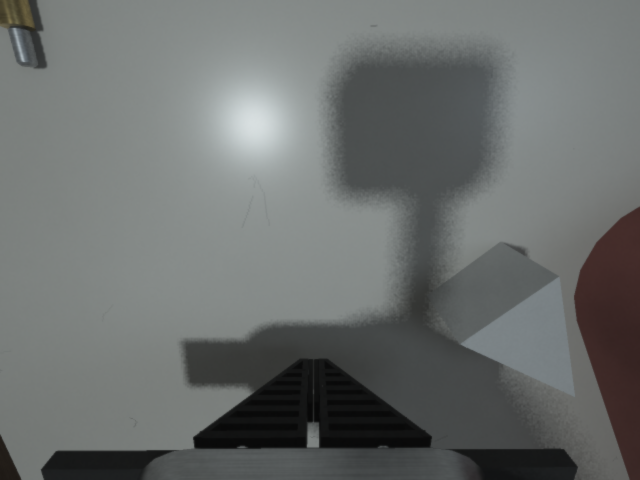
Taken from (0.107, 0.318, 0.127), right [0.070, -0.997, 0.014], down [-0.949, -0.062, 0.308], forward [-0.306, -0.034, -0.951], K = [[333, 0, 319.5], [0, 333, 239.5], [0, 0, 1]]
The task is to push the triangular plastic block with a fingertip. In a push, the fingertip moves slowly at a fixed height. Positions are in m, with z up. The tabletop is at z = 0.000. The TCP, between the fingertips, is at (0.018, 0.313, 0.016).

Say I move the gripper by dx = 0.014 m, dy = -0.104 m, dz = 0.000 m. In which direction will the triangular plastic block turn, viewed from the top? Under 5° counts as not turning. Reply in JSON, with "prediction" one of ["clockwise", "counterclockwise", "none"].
{"prediction": "counterclockwise"}

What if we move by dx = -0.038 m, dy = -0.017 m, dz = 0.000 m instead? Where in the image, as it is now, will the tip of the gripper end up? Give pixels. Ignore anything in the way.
(347, 441)

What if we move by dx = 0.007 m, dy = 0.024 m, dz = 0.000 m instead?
(252, 350)

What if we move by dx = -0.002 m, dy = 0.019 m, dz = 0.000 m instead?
(265, 370)
